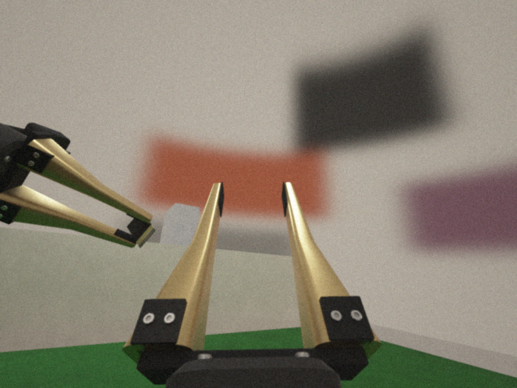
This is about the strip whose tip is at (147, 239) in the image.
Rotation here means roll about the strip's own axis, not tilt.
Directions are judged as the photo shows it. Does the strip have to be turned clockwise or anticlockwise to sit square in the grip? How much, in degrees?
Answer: Anticlockwise, 10°
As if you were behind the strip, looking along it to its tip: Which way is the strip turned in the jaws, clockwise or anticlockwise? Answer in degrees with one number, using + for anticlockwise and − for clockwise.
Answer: 10
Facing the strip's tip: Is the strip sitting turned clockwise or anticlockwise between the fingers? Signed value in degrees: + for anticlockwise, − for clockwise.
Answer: -10
